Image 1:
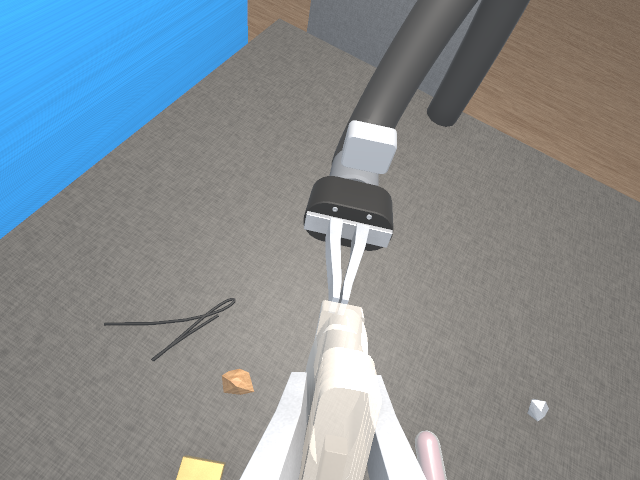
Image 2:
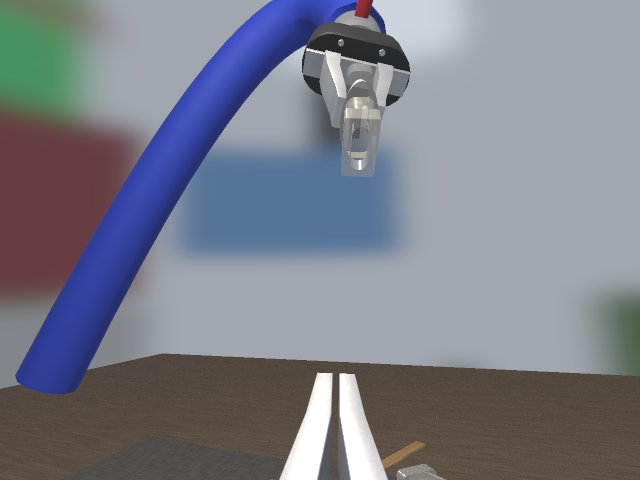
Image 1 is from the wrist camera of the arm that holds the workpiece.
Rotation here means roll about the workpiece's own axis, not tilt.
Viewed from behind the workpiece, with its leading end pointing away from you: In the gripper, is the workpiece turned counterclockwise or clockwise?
Clockwise
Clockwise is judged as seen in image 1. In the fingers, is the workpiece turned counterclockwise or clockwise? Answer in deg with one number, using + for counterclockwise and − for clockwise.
-10.1
